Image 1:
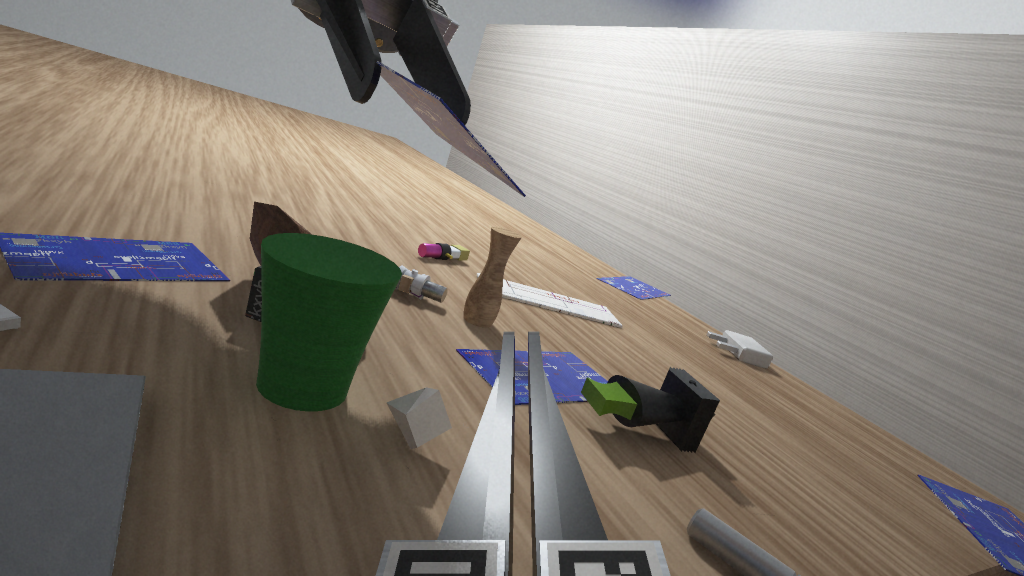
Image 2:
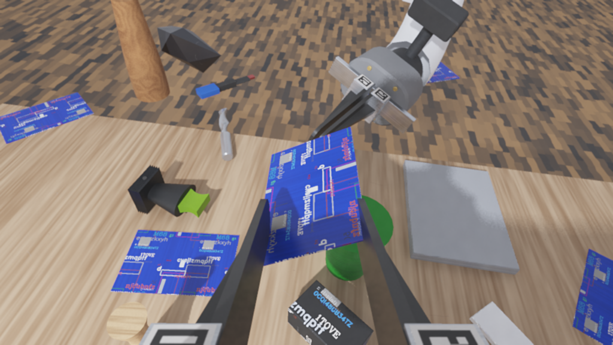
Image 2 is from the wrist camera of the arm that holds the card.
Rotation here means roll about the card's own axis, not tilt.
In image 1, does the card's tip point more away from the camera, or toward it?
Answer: toward
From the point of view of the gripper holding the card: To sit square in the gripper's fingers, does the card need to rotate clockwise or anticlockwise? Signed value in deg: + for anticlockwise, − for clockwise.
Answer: -23
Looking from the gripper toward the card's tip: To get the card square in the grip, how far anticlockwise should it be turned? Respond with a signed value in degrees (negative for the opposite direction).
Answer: -23
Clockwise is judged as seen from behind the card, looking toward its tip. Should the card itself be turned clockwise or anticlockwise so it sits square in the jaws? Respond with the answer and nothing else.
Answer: clockwise
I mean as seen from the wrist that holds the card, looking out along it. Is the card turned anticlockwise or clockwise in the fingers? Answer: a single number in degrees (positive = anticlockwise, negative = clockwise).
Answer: +23
